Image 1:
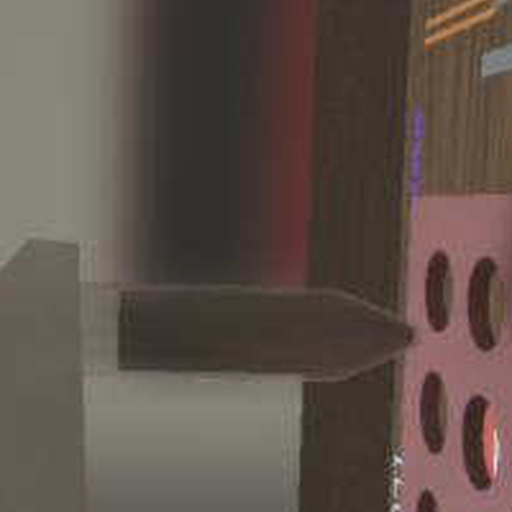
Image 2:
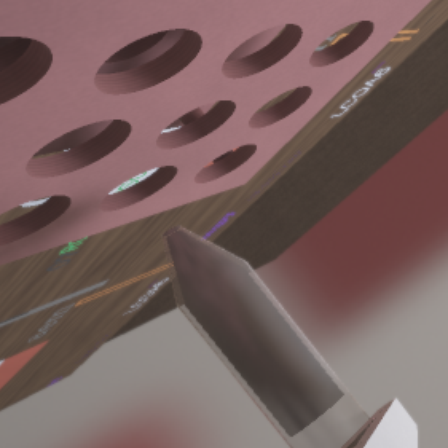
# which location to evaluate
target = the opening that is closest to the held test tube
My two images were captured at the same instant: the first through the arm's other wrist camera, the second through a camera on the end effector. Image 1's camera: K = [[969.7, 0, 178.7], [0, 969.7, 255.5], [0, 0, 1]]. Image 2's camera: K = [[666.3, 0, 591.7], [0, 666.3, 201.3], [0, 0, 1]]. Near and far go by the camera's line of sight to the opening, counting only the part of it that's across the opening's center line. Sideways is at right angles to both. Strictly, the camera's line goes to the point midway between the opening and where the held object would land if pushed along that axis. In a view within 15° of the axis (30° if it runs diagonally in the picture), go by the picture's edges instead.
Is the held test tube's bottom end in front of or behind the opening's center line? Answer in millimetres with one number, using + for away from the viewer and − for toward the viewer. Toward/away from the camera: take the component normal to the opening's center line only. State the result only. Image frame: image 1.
-3.4

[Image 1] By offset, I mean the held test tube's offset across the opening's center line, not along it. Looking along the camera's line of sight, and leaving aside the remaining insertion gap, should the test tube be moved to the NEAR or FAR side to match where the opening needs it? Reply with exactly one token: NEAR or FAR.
FAR

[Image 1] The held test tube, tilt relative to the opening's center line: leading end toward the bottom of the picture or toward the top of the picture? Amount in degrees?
0°

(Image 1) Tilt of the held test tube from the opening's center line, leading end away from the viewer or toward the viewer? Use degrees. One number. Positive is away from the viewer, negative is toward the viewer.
0

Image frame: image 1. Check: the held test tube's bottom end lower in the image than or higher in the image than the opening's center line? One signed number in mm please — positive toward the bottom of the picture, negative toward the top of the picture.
+4.7

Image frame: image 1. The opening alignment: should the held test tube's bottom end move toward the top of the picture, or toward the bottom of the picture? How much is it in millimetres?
4.7 mm up
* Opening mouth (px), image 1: (484, 303)
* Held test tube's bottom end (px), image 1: (417, 336)
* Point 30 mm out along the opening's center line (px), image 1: (276, 299)
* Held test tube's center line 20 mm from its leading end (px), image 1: (273, 333)
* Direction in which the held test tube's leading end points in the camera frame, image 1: [1.00, 0.02, 0.07]
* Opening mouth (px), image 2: (139, 188)
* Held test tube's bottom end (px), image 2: (171, 231)
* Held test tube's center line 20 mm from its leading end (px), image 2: (243, 321)
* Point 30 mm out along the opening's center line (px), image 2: (243, 319)
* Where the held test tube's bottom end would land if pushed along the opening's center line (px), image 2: (131, 180)
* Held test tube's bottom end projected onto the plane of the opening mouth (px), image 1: (494, 337)
